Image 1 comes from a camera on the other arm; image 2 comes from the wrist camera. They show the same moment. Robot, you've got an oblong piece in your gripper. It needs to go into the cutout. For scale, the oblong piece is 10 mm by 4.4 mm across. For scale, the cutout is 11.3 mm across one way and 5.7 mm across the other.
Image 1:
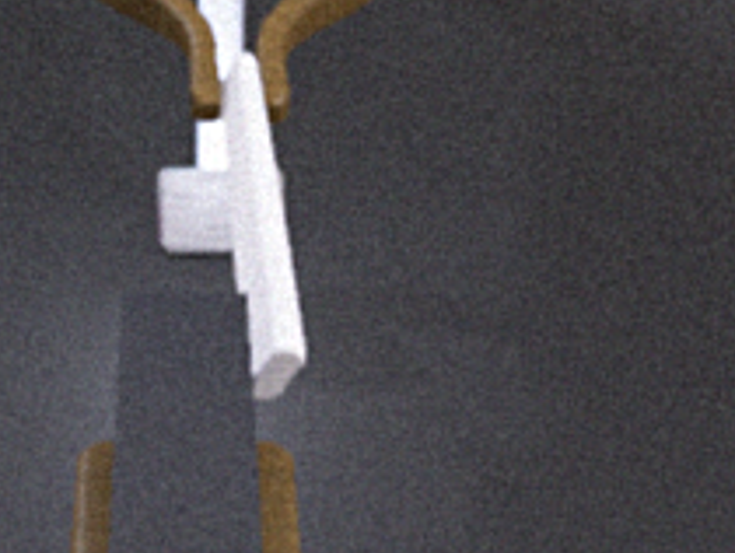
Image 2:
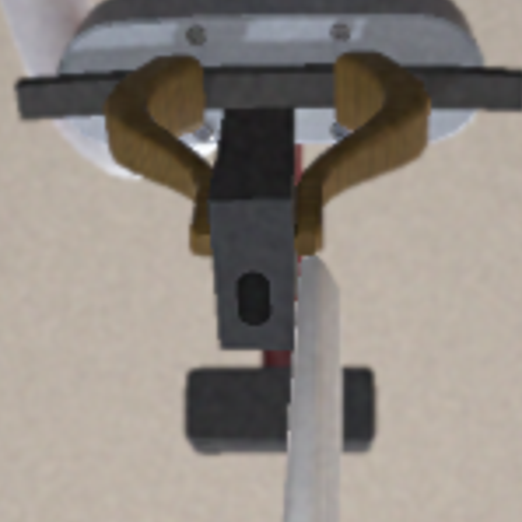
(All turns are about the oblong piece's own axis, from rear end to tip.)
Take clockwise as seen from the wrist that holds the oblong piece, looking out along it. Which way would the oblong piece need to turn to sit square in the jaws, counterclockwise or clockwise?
clockwise

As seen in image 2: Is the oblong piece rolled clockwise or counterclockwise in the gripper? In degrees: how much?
counterclockwise, 27°

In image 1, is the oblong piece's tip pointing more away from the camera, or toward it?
toward

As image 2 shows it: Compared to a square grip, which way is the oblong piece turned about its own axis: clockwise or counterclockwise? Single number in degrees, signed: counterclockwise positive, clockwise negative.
27
